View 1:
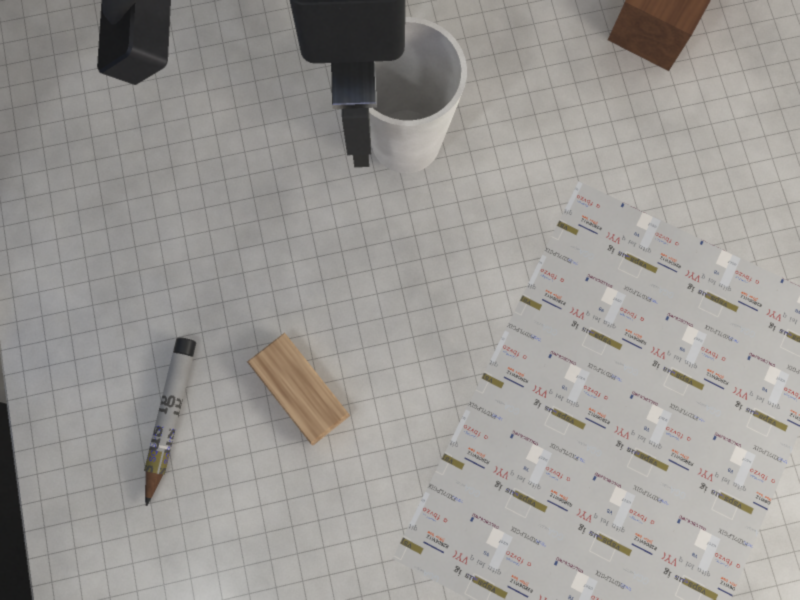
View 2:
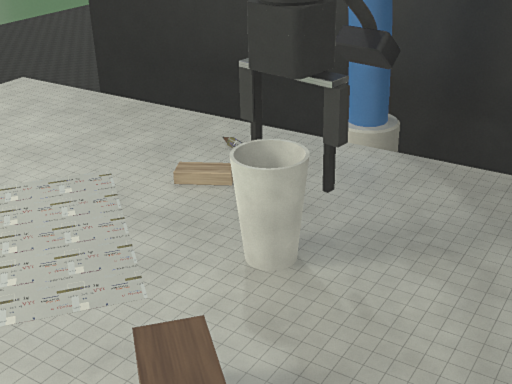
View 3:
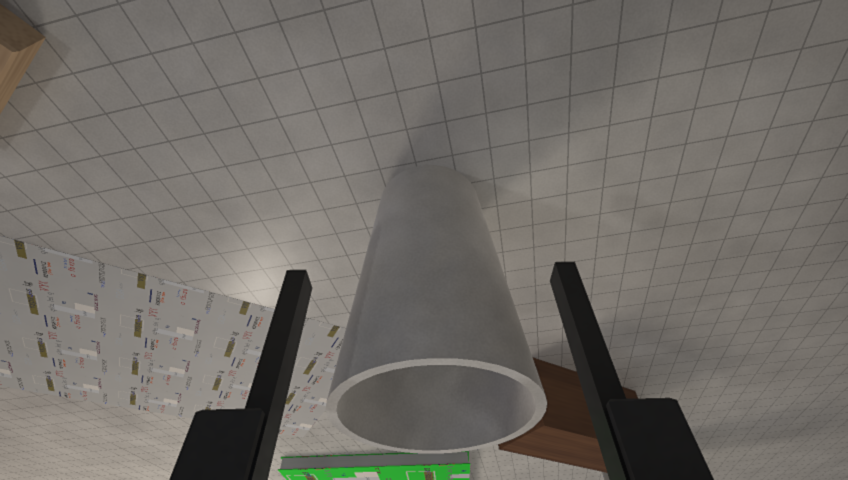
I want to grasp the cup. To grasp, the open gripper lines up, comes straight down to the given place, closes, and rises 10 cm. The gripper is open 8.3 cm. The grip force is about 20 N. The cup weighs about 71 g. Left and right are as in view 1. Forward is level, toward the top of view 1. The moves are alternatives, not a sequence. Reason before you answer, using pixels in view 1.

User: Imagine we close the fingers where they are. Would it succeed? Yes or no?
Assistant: Open fingertips: [357, 40] and [361, 158]
Their height above the table: 7.4 cm
Way in: clear.
The fingers overlap it by 3.5 cm from their tips.
They meet a corner or a slope.
That's too steep for friction to hold.
Answer: No

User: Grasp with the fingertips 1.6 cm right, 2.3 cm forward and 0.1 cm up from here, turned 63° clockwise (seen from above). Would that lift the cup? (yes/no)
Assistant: Open fingertips: [329, 93] and [438, 36]
Their height above the table: 7.5 cm
Way in: clear.
The fingers overlap it by 3.4 cm from their tips.
They meet a corner or a slope.
That's too steep for friction to hold.
Answer: no

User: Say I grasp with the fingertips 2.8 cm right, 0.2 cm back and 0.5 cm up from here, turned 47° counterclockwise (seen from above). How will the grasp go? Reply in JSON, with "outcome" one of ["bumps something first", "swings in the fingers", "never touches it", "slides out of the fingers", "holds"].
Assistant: Open fingertips: [354, 60] and [451, 138]
Their height above the table: 7.9 cm
Way in: clear.
The fingers overlap it by 3.1 cm from their tips.
Width at the pads: 7.1 cm
Once gripped, the pads press on it head-on.
Weight: about 71 g
Center of mass: [406, 109], 0.5 cm horizontally from the middle of where it's gripped
The pads can hold that.
Answer: {"outcome": "holds"}

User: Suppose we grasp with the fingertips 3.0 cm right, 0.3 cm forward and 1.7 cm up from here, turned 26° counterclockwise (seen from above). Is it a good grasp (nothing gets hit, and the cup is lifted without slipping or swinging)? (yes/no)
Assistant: Open fingertips: [375, 30] and [437, 136]
Their height above the table: 9.1 cm
Way in: clear.
The fingers overlap it by 1.9 cm from their tips.
Width at the pads: 7.1 cm
Once gripped, the pads press on it head-on.
Weight: about 71 g
Center of mass: [406, 109], 0.0 cm horizontally from the middle of where it's gripped
The pads can hold that.
Answer: yes

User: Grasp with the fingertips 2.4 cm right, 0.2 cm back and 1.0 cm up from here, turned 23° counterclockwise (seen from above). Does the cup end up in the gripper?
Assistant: Open fingertips: [368, 40] and [423, 149]
Their height above the table: 8.5 cm
Way in: clear.
The fingers overlap it by 2.5 cm from their tips.
Width at the pads: 7.1 cm
Once gripped, the pads press on it head-on.
Weight: about 71 g
Center of mass: [406, 109], 0.9 cm horizontally from the middle of where it's gripped
The pads can hold that.
Answer: Yes.
